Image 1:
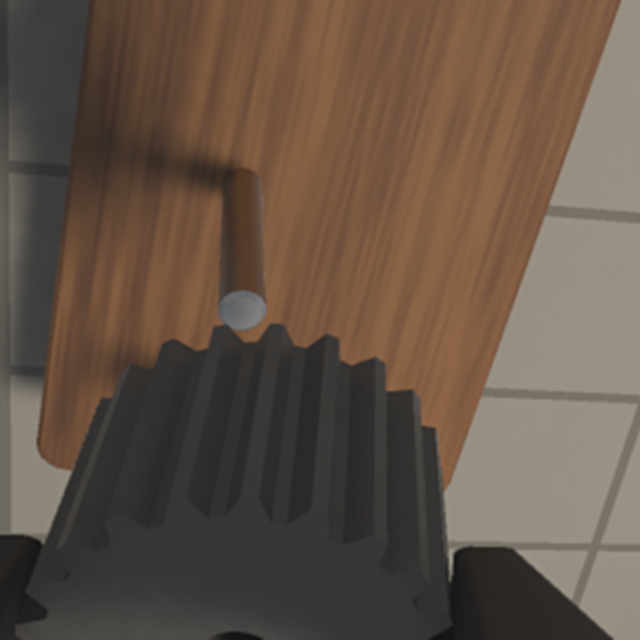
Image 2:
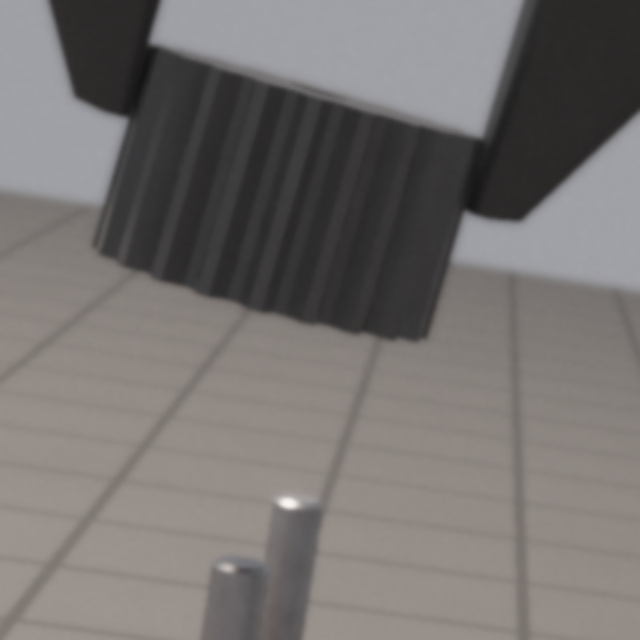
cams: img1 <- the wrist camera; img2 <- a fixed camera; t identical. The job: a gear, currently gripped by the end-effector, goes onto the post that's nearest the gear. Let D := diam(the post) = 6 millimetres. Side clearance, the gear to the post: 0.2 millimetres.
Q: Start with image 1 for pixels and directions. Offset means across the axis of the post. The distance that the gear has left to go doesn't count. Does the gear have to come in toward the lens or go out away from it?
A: out
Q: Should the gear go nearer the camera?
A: No
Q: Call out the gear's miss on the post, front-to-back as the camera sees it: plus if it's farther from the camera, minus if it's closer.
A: -1.0 mm
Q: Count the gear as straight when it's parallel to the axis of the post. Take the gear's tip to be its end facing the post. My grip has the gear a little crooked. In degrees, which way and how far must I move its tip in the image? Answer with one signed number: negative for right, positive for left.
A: 7°
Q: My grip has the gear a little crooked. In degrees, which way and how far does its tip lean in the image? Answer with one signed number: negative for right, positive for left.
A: -7°
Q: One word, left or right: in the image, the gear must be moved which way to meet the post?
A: left
